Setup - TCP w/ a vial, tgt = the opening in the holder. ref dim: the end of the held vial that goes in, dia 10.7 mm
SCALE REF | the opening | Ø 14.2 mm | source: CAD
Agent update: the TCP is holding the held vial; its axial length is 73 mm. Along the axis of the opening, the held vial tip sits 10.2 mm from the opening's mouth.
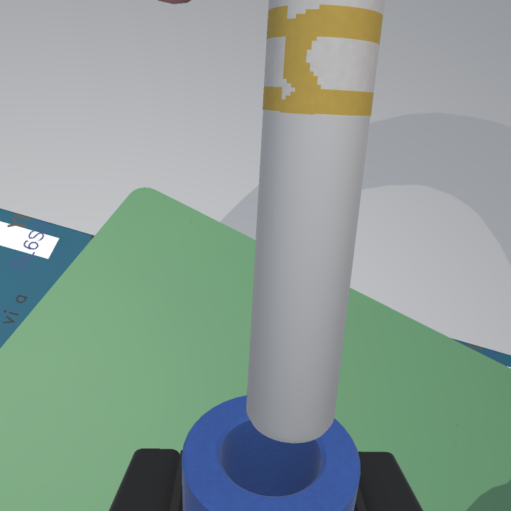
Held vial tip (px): (289, 417)
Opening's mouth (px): (271, 450)
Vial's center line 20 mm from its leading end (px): (302, 262)
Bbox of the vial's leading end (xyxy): [250, 394, 328, 443]
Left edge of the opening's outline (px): (221, 444)
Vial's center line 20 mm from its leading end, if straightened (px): (303, 270)
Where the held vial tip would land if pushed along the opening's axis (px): (283, 477)
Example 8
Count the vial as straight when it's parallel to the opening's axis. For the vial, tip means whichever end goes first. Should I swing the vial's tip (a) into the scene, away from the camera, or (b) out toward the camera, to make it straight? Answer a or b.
a
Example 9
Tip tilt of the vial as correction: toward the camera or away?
As correction, the tip should be tilted 6.4° away from the camera.
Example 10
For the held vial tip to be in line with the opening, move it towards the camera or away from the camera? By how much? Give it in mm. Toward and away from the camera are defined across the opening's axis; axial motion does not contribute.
4.4 mm away
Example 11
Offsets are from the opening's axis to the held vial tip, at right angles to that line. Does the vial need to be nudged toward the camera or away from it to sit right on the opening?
Away from it
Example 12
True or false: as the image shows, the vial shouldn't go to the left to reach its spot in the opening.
False
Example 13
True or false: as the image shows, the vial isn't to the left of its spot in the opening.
True
